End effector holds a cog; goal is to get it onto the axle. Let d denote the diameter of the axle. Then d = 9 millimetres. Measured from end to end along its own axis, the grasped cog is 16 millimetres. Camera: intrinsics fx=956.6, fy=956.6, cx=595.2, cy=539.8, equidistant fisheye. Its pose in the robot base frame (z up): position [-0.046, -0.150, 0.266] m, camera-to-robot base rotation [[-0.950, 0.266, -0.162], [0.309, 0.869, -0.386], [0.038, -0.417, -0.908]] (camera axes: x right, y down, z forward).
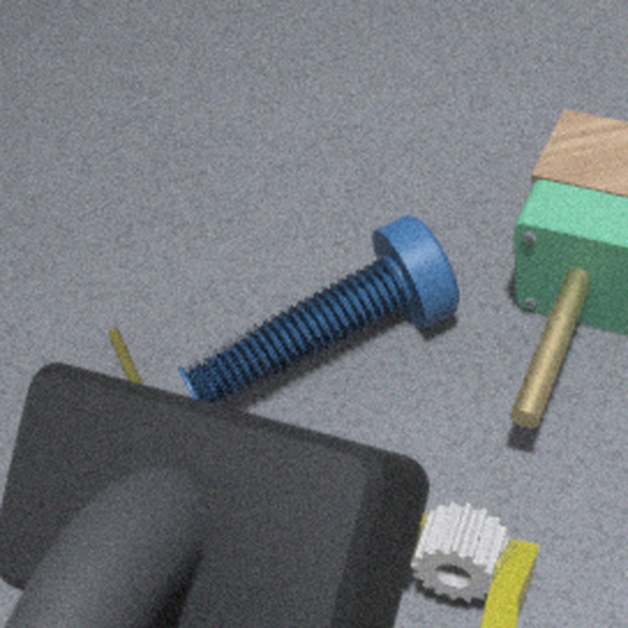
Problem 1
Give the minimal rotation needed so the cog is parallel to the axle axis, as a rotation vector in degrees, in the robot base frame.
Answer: [-10, 7, -6]
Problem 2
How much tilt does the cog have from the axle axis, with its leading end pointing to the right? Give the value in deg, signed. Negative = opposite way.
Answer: -3
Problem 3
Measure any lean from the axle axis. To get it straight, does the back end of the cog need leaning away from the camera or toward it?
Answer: Away from the camera
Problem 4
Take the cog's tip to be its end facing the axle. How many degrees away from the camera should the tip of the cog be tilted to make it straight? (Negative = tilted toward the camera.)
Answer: -13°
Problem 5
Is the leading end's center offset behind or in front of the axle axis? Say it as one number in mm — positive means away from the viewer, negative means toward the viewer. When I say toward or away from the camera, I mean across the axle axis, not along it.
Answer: 6.2
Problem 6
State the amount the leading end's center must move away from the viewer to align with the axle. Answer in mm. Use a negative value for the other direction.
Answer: -6.2
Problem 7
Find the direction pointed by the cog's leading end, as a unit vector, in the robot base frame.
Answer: [-0.46, -0.86, -0.20]
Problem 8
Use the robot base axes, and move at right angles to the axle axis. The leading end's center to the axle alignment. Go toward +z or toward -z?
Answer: +z
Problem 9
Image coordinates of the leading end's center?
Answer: [467, 529]
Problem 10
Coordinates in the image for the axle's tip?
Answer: [524, 419]
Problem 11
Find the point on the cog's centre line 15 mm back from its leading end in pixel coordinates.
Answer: [454, 572]
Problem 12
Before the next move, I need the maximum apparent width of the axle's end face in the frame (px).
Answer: 30 px
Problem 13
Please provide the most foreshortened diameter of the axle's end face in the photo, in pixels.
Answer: 15 px
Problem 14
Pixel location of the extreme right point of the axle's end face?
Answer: [538, 424]
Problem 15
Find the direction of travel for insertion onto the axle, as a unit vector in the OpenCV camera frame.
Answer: [0.27, -0.87, 0.41]
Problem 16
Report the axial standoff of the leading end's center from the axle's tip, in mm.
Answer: 36.8 mm
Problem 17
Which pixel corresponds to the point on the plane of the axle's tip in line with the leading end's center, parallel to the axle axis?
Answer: [508, 424]
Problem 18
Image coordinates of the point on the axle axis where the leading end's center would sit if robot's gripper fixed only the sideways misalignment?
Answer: [483, 526]
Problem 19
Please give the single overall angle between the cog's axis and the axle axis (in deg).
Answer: 13 degrees
